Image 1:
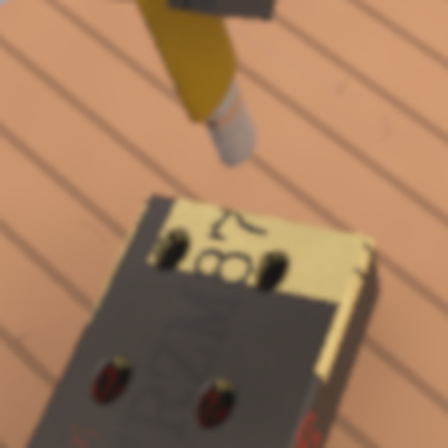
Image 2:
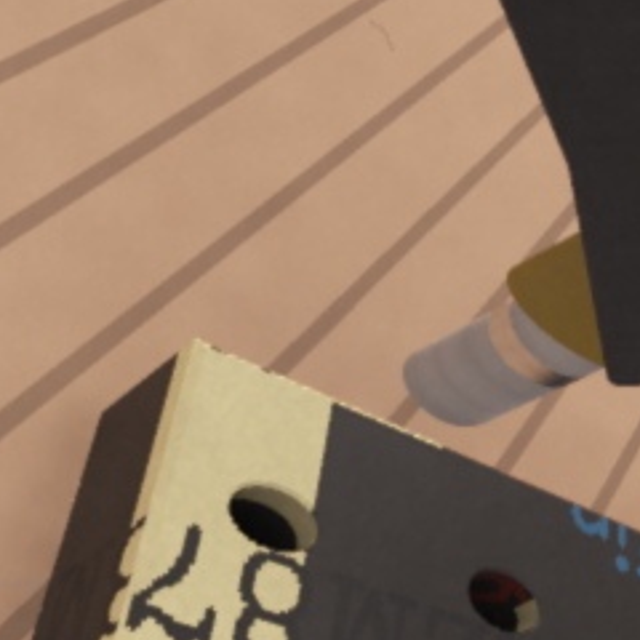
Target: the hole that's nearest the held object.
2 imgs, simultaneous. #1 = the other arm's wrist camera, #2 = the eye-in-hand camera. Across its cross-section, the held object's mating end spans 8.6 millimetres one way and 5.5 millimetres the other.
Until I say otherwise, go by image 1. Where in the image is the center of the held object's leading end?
(238, 145)
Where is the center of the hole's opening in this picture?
(270, 269)
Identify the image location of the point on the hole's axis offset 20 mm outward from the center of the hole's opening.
(252, 199)
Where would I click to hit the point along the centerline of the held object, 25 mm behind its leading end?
(192, 37)
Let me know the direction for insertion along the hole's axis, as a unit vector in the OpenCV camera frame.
[0.03, 0.58, 0.82]
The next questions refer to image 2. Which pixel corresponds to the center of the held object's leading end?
(445, 389)
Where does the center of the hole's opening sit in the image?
(275, 517)
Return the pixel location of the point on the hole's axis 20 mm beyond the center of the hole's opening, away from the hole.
(416, 428)
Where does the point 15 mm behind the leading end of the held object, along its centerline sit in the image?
(587, 320)
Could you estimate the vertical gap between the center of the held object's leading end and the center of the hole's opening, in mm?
29 mm
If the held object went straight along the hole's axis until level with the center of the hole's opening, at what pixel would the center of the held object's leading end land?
(235, 526)
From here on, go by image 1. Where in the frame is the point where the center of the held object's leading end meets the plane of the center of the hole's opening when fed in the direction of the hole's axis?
(266, 250)
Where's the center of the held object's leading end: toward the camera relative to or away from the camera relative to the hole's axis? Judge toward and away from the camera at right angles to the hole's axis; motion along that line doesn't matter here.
Away
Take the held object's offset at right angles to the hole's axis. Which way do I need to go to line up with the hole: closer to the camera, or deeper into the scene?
Closer to the camera.
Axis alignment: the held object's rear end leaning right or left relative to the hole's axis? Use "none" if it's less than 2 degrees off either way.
Left
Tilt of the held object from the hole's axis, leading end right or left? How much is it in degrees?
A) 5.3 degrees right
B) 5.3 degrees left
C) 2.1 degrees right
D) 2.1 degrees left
A
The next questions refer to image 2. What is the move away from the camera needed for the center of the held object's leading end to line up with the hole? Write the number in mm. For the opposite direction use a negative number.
4
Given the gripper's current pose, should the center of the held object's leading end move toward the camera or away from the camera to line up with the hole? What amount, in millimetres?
Away, 4 mm
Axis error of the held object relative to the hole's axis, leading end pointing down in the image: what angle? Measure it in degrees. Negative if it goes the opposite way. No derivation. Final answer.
-5.0
